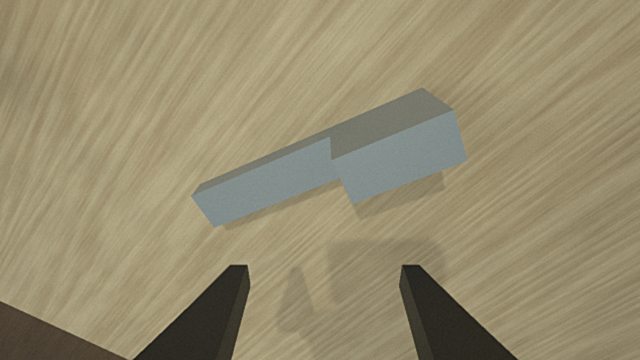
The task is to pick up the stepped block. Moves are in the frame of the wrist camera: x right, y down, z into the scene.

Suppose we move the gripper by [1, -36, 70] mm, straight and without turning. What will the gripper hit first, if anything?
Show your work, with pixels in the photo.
Path of the gripper's tip: [324, 274] to [324, 188]
Height above the table: 87 mm to 8 mm
After 70 mm, a finger hits the stepped block at [264, 202].
Answer: The stepped block

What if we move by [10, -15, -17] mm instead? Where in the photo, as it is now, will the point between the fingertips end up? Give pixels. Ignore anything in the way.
[349, 248]

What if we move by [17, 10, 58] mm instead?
[350, 263]
